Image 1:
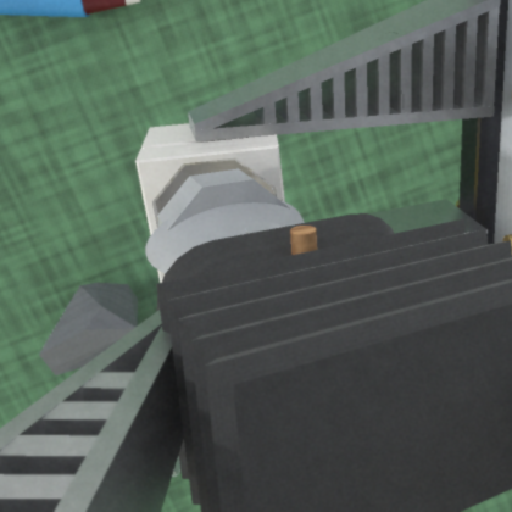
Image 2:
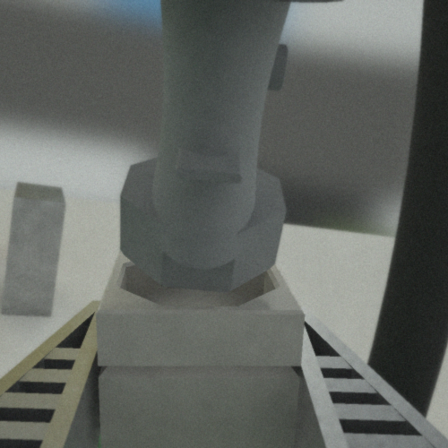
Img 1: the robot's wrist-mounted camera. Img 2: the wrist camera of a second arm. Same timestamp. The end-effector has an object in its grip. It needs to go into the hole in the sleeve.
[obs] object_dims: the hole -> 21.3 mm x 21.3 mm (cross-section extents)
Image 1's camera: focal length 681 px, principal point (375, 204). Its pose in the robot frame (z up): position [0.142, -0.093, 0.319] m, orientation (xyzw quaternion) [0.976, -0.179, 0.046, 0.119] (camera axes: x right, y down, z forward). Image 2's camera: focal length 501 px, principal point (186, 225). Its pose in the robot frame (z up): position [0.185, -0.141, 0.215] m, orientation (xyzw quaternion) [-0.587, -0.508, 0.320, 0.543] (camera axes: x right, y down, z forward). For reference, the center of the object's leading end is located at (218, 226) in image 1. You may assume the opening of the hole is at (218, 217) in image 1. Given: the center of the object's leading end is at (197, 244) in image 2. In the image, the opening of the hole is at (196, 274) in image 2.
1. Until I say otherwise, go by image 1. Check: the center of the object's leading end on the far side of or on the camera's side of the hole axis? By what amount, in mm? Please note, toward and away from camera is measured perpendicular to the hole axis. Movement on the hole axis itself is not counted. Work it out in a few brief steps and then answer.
Image 1: leading end at (218, 226), hole at (218, 217)
Image 2: leading end at (197, 244), hole at (196, 274)
Let g be the gap along the axis, d the offset away from image 1's camera, and s the offset to the right in image 1
s ≈ 0.1 mm
In image 1 it looks 1.7 mm out along the axis: 0.39 g + 0.92 d = 1.7
In image 2 it looks 4.2 mm out along the axis: 0.94 g + 0.05 d - 0.34 s = 4.2
Solving: g = 4.5 mm, d = -0.1 mm
Answer: 0.1 mm to the camera's side

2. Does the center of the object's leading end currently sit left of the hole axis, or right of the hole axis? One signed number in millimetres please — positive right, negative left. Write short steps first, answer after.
Leading end at (218, 226), hole at (218, 217)
Gap along the axis ≈ 4.5 mm
Pushed straight in, it lands at (218, 217)
Its miss has a component of 0.3 px right
Scale that way ≈ 5.51 px/mm
Offset = 0.3 / 5.51 = 0.1 mm
Answer: 0.1

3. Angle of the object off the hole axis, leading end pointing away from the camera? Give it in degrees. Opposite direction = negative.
7

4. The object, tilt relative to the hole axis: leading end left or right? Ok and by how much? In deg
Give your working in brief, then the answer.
Leading end at (218, 226)
50 mm back along its center line: (337, 346)
If it were straight, that would be at (208, 402)
The difference has a component of 126.4 px right
At about 8.68 px/mm, that's 126.4 / 8.68 = 14.6 mm
Its tail end leans asin(14.6 / 50) = 17° that way, so its leading end points left
Answer: 17 degrees left

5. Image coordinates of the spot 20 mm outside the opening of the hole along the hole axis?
(215, 265)

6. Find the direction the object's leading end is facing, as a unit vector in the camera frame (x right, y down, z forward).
[-0.48, -0.26, 0.84]

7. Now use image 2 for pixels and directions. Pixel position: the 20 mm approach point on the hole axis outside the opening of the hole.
(199, 134)

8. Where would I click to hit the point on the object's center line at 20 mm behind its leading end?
(212, 108)

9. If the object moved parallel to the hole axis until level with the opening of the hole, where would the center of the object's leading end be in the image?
(197, 274)

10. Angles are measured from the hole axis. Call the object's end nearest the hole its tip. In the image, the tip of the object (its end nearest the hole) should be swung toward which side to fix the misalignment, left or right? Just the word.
right

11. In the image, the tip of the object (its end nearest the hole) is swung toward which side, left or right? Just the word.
left
